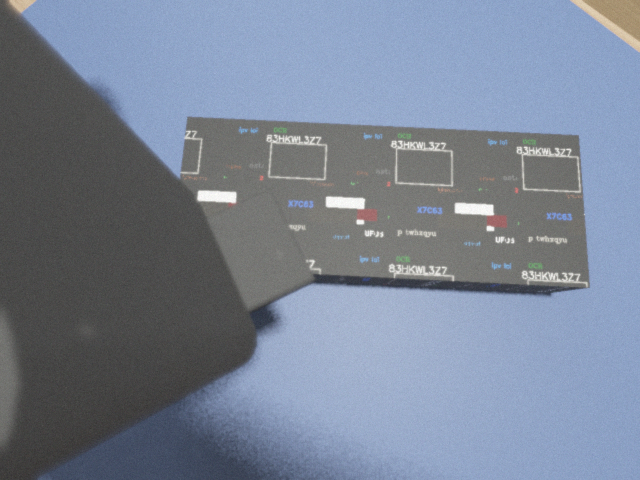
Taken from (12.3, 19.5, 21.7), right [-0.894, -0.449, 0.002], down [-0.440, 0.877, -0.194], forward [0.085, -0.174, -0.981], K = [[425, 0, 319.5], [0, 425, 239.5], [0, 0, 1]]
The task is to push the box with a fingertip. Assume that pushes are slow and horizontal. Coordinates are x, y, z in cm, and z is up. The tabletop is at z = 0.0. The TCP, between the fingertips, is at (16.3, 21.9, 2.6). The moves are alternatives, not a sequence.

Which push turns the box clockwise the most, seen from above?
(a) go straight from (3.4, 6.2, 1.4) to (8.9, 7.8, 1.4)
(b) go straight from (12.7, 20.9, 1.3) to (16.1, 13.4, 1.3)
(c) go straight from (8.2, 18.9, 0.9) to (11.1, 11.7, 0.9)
(b)
